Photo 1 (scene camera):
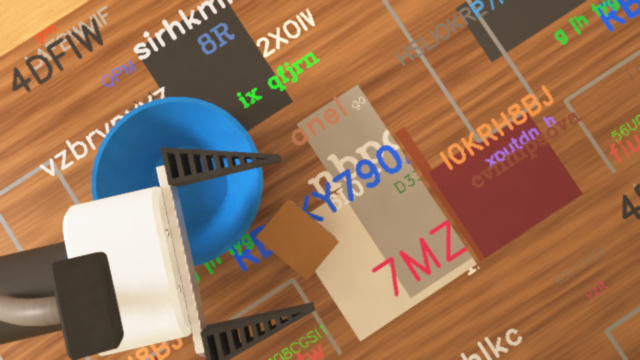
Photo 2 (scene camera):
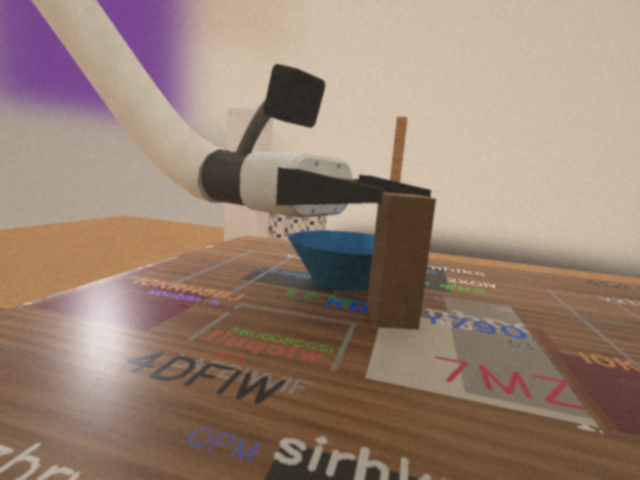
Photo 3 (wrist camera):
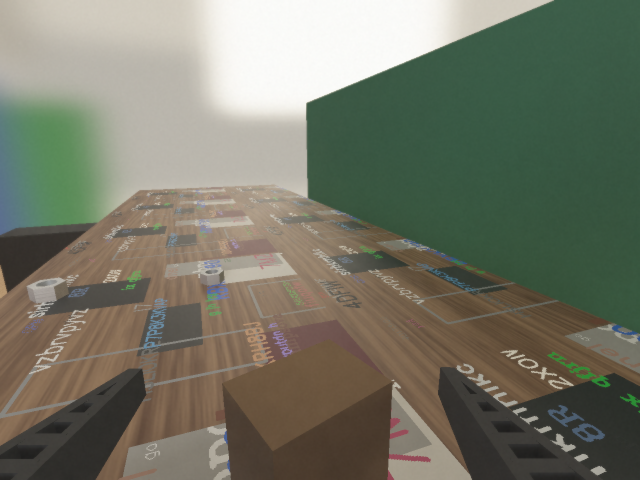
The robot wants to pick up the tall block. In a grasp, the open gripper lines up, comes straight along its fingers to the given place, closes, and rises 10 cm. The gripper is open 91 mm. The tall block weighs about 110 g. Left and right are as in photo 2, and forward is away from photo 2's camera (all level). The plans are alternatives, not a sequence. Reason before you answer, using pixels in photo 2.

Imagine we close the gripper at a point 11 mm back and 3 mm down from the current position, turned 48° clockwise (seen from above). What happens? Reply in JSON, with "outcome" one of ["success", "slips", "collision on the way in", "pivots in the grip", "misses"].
Open fingertips: (350, 195) and (472, 204)
Their height above the table: 92 mm
Way in: clear.
The fingers overlap it by 30 mm from their tips.
Width at the pads: 32 mm
Once gripped, the pads press on it head-on.
Weight: about 110 g
Center of mass: (398, 258)
The pads can hold that.
Answer: {"outcome": "success"}

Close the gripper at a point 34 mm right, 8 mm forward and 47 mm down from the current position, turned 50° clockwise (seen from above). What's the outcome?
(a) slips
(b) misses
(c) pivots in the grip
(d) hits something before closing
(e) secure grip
Open fingertips: (386, 255) and (496, 261)
Their height above the table: 47 mm
Way in: a finger hits the bowl at (348, 231).
Answer: d

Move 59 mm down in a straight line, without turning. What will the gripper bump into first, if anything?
Path of the gripper's tip: (409, 195) to (400, 271)
Height above the table: 95 mm to 36 mm
After 28 mm, the body of the gripper hits the bowl at (292, 239).
Answer: The bowl

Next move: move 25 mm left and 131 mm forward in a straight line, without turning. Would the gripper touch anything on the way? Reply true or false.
Path of the gripper's tip: (409, 195) to (357, 186)
Height above the table: 95 mm to 95 mm
Nothing is in the way.
Answer: false
